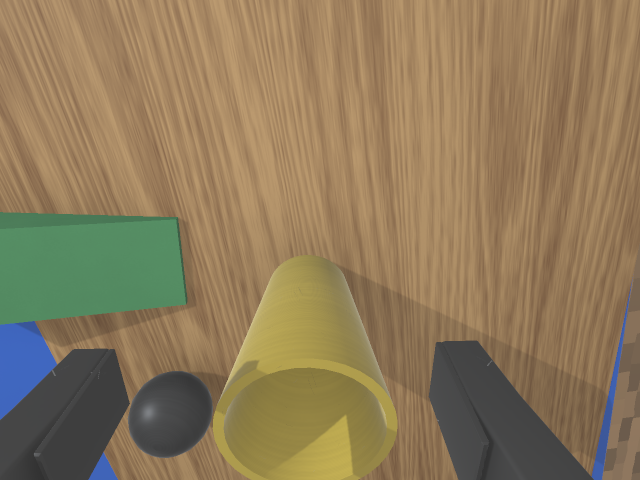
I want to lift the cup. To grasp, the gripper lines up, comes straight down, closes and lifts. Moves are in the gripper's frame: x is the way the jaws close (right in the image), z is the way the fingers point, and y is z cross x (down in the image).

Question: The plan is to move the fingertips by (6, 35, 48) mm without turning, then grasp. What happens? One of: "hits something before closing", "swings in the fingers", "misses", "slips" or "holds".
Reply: holds

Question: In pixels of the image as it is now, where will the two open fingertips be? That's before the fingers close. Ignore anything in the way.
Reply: (209, 357) and (404, 353)

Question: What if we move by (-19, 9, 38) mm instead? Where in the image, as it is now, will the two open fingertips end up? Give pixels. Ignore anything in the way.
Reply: (121, 320) and (344, 316)

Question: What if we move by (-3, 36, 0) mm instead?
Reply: (138, 472) and (408, 465)

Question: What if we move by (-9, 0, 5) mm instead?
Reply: (97, 362) and (392, 356)
